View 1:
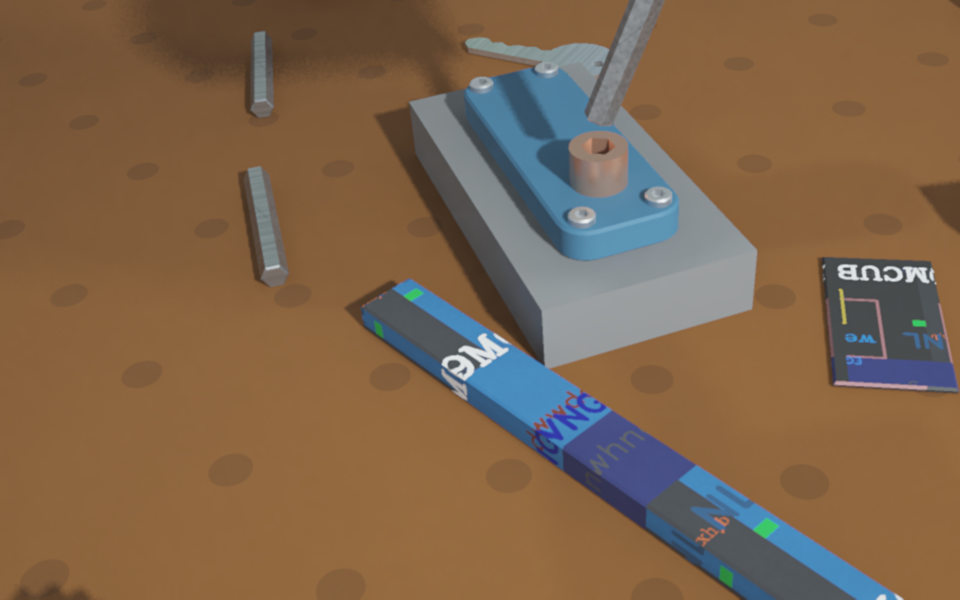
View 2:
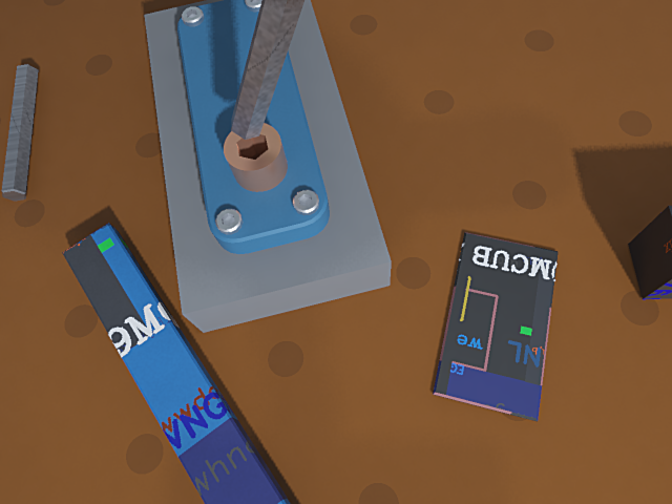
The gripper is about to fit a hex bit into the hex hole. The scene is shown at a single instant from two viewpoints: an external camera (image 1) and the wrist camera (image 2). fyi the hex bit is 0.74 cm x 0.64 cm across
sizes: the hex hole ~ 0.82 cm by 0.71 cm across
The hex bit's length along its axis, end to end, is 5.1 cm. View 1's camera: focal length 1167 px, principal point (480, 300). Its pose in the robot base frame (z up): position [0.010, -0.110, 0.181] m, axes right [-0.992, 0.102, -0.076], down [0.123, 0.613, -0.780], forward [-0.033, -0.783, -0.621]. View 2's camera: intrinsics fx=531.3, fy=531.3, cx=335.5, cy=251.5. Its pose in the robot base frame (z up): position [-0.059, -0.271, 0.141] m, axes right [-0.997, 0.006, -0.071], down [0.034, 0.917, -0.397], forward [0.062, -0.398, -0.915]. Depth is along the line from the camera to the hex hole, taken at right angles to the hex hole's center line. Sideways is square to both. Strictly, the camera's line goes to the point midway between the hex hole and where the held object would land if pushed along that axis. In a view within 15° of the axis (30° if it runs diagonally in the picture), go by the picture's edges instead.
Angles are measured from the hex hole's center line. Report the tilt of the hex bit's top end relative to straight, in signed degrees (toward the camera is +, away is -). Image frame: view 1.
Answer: -9°

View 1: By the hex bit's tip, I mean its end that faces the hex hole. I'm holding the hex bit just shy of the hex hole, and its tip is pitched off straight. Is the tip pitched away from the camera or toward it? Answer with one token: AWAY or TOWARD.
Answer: TOWARD

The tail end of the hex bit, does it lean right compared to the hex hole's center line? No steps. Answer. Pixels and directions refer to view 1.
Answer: Yes

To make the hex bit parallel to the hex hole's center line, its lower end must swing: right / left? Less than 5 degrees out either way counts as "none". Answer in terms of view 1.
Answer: Right

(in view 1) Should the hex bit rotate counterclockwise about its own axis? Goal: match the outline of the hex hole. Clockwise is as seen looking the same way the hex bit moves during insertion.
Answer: Yes

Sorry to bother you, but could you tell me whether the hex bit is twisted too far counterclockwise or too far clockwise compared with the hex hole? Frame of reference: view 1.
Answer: Clockwise
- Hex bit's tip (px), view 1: (597, 120)
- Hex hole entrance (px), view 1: (598, 146)
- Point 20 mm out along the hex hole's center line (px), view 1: (597, 69)
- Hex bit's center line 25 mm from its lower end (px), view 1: (638, 20)
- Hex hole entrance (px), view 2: (252, 145)
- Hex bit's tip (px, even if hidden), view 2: (245, 128)
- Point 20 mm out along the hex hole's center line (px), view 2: (231, 89)
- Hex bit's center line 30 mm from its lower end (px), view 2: (276, 21)
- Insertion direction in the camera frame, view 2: [0.07, 0.40, 0.92]
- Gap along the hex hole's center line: 7.0 mm
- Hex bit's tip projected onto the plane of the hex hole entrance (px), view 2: (251, 146)
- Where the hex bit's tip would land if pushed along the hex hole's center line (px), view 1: (598, 146)
